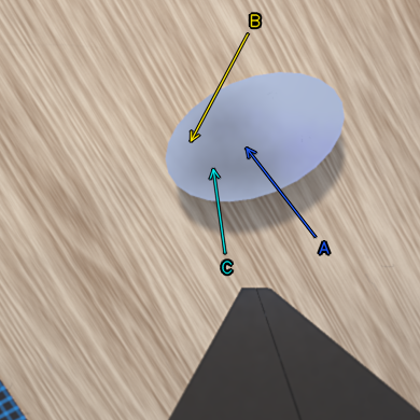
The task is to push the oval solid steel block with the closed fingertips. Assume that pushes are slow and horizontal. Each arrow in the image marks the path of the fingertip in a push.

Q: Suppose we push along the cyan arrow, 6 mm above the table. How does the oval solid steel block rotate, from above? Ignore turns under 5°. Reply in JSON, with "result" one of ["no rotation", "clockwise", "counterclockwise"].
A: {"result": "clockwise"}
